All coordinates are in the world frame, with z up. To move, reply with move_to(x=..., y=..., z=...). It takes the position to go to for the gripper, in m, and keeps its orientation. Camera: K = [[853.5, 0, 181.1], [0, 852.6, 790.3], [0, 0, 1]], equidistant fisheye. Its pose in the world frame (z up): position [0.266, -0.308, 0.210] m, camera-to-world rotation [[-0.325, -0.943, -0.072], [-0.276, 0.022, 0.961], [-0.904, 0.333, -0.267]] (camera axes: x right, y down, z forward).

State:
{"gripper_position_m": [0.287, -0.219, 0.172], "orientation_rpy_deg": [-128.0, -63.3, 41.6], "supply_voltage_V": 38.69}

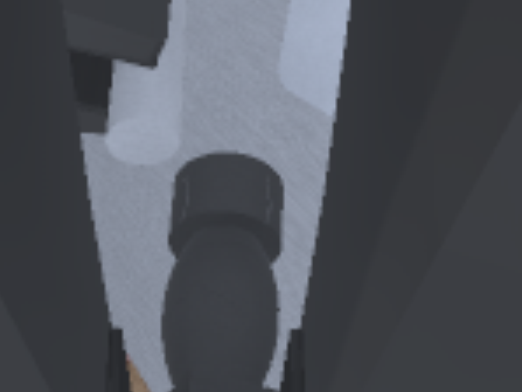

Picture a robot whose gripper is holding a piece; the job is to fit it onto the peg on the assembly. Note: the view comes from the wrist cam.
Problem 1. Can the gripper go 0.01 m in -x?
move_to(x=0.277, y=-0.219, z=0.172)
